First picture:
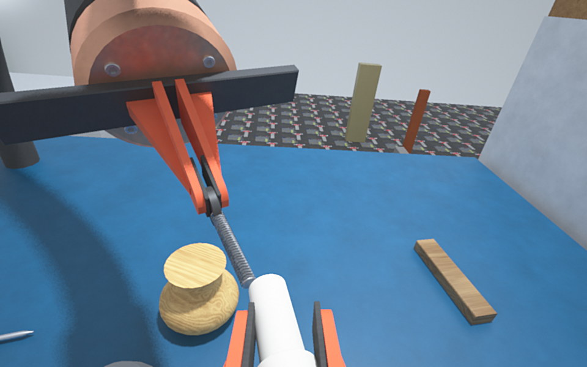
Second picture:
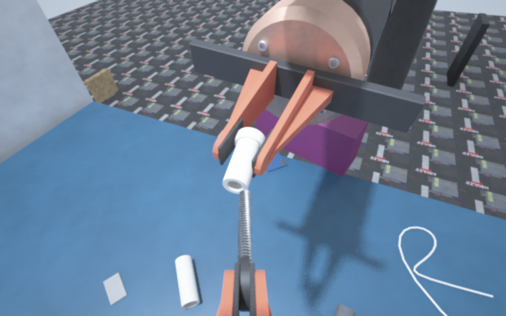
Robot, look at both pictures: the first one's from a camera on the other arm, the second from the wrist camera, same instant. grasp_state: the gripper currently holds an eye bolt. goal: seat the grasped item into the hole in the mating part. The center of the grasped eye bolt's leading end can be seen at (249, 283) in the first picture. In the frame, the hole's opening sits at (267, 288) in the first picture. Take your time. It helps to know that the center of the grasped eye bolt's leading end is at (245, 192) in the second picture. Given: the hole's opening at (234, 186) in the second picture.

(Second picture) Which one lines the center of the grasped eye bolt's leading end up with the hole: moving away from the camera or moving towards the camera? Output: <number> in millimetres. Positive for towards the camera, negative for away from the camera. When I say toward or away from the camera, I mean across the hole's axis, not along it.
-1.2
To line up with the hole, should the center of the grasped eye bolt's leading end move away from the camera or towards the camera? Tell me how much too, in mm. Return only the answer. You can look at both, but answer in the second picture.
Away, 1.2 mm
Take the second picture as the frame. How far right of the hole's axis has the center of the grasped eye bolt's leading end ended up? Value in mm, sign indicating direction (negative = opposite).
3.9
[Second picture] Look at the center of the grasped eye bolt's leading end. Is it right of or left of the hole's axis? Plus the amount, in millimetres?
Right, 3.9 mm
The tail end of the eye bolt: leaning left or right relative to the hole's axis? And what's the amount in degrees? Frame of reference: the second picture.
Right, 12°
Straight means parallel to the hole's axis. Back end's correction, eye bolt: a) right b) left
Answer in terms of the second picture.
b
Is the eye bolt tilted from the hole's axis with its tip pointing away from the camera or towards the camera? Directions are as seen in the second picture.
Away
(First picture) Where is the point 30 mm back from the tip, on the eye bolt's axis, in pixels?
(213, 206)
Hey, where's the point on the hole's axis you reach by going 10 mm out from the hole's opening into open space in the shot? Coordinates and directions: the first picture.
(261, 259)
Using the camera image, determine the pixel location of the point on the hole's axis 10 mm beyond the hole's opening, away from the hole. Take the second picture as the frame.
(226, 211)
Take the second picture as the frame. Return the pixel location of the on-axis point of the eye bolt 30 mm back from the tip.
(244, 282)
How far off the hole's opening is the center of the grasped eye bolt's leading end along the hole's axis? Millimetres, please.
2.0 mm
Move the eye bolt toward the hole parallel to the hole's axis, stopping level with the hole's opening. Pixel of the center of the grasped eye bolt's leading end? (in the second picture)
(246, 188)
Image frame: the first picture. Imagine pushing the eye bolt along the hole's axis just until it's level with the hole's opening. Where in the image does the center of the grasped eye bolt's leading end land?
(250, 290)
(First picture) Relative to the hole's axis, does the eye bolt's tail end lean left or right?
Left
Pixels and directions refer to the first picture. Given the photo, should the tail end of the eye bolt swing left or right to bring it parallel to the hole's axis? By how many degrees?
Right, 13°
